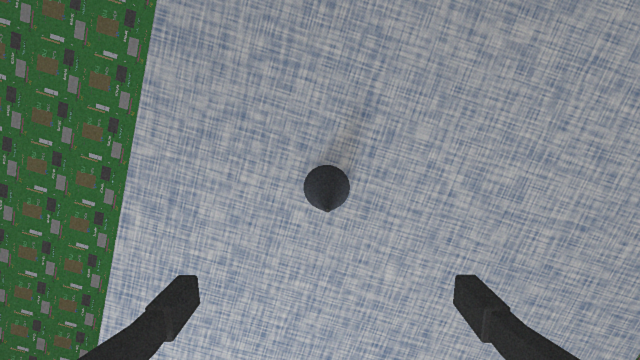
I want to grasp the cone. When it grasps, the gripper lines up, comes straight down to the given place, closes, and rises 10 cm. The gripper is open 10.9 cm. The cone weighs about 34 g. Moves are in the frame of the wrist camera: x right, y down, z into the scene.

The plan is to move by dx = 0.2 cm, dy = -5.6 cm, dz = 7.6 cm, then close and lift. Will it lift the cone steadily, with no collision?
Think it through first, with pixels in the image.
Open fingertips: [250, 168] and [402, 166]
Their height above the table: 5.2 cm
Way in: clear.
Between the pads: nothing. They close 1.4 cm to the side of it.
Answer: No.

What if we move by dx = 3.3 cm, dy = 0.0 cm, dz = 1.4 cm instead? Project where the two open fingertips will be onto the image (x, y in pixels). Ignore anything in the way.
[280, 277] and [507, 277]
